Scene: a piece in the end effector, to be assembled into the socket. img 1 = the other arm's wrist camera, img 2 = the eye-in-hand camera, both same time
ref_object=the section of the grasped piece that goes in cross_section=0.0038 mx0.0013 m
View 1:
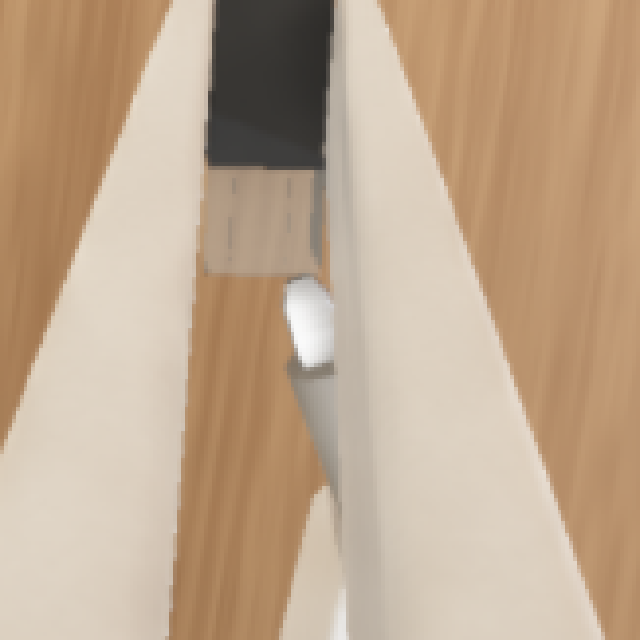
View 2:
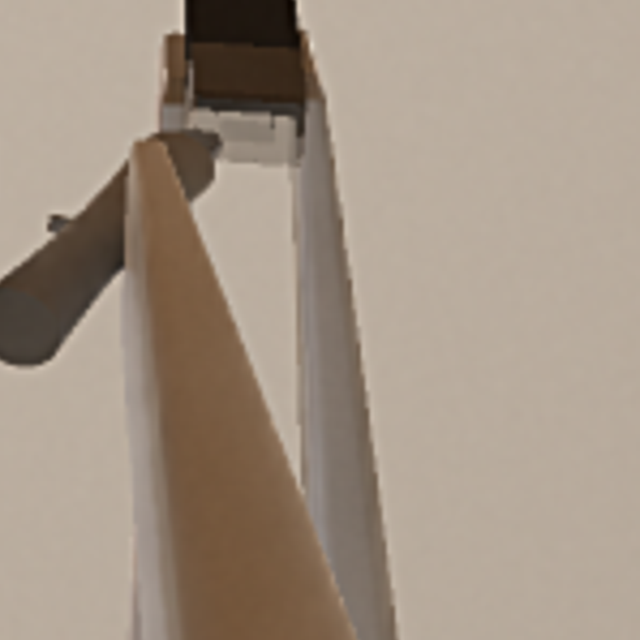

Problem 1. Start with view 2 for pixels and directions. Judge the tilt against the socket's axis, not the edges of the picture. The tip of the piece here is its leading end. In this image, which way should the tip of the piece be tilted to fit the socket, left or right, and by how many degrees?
Left, 18 degrees
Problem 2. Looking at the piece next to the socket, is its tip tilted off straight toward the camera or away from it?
Its tip is tilted off away from the camera.
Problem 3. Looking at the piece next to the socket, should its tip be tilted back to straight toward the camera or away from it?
Its tip should be tilted back toward the camera.
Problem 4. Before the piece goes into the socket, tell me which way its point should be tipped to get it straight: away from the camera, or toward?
Toward
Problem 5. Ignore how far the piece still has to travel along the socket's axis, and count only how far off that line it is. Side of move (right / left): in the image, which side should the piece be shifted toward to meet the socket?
Right
